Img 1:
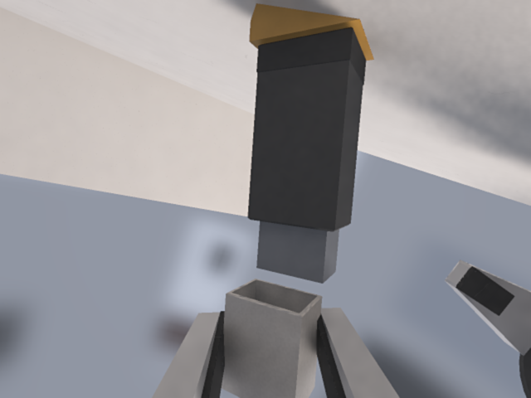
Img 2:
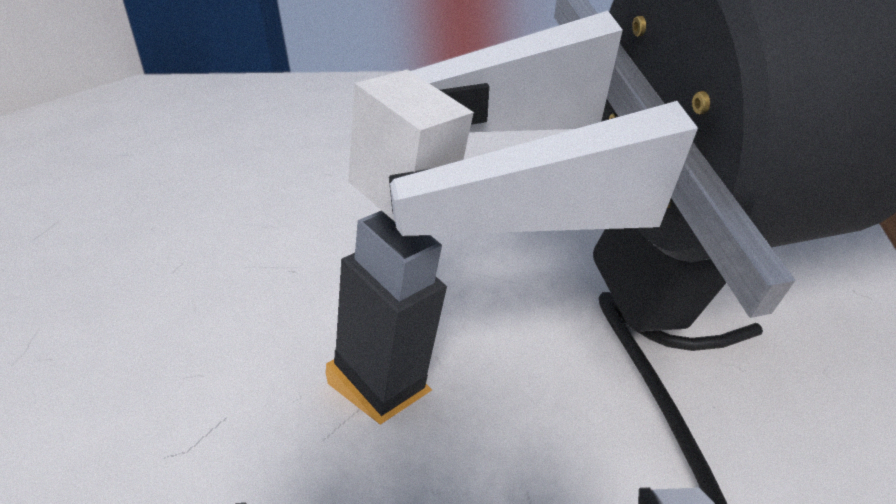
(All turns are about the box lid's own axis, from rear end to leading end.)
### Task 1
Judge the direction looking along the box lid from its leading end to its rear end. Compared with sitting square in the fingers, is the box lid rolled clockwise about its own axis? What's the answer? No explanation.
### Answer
Yes
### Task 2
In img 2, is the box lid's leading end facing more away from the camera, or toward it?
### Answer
Away
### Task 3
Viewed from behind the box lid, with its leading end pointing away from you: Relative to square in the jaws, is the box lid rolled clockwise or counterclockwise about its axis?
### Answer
Counterclockwise
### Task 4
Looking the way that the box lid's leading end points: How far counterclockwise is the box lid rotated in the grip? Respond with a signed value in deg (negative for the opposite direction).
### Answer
29.2
